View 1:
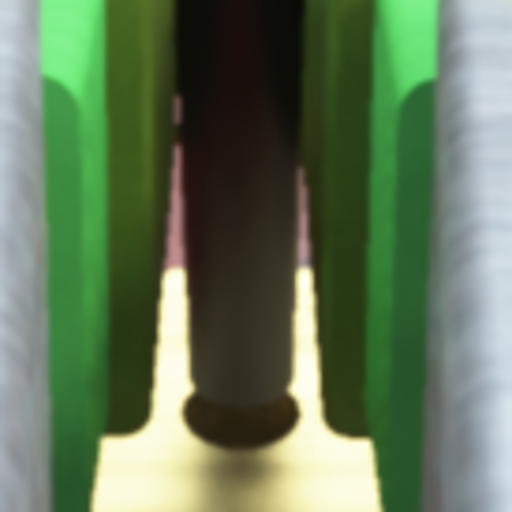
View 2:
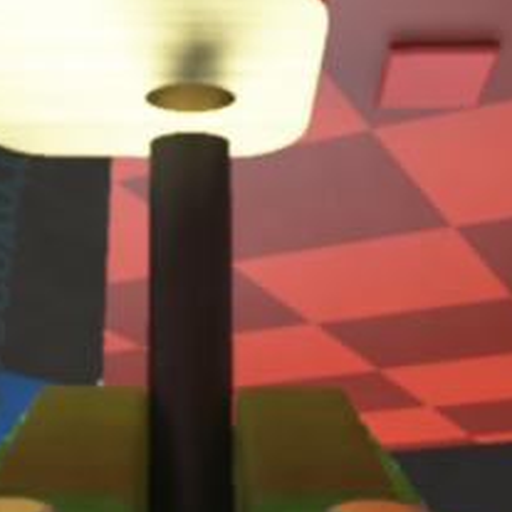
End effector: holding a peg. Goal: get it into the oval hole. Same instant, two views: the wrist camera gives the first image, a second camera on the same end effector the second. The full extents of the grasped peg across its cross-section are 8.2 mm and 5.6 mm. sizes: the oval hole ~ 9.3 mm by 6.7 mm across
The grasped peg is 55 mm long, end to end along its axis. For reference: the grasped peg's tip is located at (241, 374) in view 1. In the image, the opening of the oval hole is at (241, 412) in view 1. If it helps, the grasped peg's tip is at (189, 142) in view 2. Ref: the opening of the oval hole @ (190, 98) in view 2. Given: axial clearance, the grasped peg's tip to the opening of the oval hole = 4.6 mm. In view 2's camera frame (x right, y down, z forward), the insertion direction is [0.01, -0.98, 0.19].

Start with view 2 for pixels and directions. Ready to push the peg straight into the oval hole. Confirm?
Yes. It's lined up and straight, so push it straight in.
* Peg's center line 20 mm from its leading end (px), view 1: (240, 202)
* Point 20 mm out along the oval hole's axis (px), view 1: (242, 247)
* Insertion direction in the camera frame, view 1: [0.00, 0.74, 0.67]
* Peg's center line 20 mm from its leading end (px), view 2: (190, 338)
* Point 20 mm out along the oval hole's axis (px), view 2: (189, 292)
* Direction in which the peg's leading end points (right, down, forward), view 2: [0.00, -0.98, 0.19]
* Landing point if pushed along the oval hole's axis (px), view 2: (190, 99)
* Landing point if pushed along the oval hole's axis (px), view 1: (241, 409)
